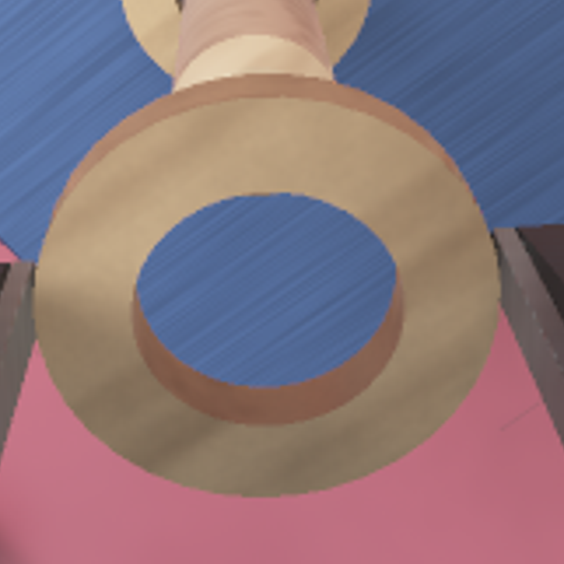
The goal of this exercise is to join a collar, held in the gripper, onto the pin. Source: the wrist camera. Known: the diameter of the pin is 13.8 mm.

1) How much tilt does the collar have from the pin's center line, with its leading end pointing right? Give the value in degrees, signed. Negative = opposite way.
0
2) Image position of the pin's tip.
(256, 127)
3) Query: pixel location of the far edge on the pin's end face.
(260, 184)
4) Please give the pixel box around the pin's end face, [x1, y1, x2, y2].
[193, 66, 320, 184]
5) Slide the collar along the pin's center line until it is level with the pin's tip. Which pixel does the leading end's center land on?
(259, 182)
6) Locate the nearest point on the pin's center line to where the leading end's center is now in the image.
(262, 216)
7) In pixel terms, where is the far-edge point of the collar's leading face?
(278, 455)
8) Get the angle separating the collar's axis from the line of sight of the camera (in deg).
30 degrees
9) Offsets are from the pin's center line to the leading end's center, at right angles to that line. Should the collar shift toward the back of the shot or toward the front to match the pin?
Toward the front
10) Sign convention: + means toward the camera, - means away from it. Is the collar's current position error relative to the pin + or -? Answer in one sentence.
The error is -.
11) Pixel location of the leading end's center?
(266, 280)
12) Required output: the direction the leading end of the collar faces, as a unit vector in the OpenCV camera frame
[-0.05, -0.43, 0.90]
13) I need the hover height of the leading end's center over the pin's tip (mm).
16 mm
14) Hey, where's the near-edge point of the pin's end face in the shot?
(252, 66)
